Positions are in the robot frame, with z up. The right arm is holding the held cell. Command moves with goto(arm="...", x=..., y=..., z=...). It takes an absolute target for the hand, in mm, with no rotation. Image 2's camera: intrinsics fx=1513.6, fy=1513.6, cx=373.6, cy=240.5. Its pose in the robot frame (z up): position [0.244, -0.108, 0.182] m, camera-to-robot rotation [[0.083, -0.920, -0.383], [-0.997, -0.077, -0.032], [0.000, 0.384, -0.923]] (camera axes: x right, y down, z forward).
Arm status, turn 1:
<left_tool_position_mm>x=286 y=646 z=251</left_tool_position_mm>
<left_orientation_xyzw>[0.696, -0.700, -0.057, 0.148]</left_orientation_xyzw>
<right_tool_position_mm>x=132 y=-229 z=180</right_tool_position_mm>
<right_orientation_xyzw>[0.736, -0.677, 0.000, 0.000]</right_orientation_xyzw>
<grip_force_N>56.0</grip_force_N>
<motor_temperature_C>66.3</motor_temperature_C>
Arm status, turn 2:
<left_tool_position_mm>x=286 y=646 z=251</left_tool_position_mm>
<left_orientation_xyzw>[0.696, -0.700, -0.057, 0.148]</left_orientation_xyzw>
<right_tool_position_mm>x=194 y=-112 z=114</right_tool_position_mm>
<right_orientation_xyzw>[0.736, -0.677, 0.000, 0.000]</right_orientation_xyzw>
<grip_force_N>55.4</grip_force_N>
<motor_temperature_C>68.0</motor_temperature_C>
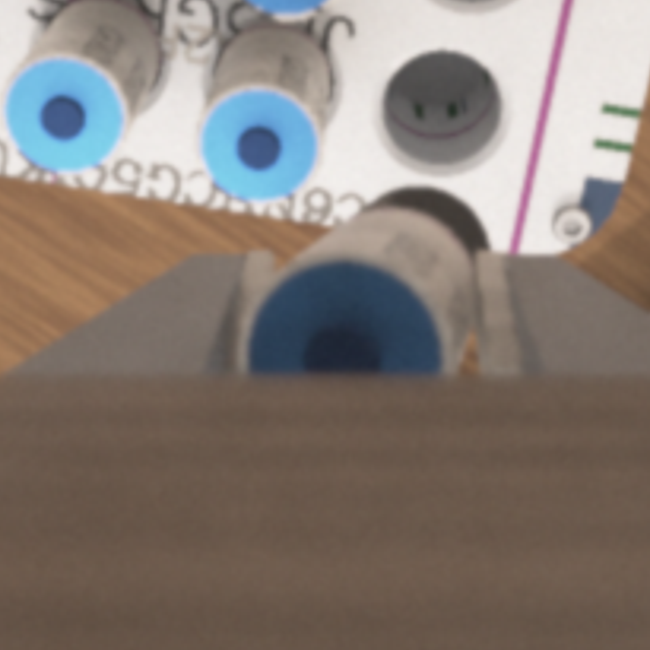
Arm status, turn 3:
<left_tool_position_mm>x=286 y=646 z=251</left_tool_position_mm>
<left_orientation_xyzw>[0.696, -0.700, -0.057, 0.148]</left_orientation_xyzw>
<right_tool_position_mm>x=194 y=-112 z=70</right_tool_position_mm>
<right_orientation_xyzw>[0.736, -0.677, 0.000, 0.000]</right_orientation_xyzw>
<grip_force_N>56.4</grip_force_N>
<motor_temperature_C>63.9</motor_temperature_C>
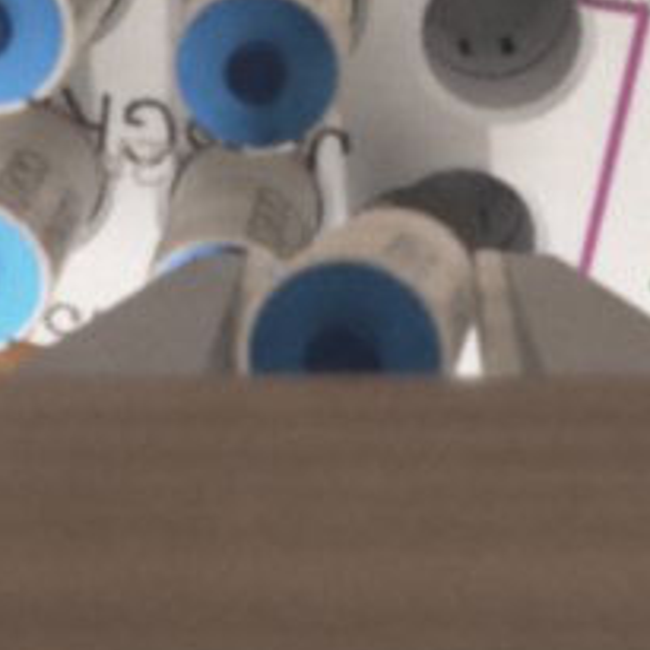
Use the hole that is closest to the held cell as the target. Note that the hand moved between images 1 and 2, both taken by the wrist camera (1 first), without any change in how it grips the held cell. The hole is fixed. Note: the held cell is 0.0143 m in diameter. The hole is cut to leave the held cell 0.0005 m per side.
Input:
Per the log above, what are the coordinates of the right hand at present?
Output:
x=194 y=-112 z=70

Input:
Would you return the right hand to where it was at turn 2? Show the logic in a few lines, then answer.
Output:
Now at x=194 y=-112 z=70
Move by x=0 y=0 z=44
x: 194 + 0 = 194
y: -112 + 0 = -112
z: 70 + 44 = 114
Answer: goto(arm="right", x=194, y=-112, z=114)

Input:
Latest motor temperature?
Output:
63.9 C

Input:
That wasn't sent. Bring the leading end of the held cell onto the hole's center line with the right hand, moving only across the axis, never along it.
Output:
goto(arm="right", x=194, y=-116, z=70)
